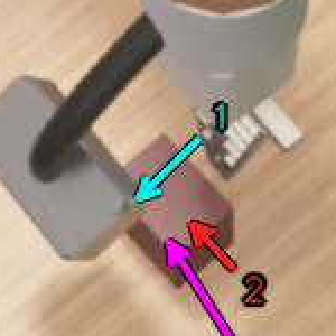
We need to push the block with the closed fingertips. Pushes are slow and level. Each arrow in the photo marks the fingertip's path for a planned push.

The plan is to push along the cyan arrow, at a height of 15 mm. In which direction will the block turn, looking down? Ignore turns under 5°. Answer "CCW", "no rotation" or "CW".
CCW
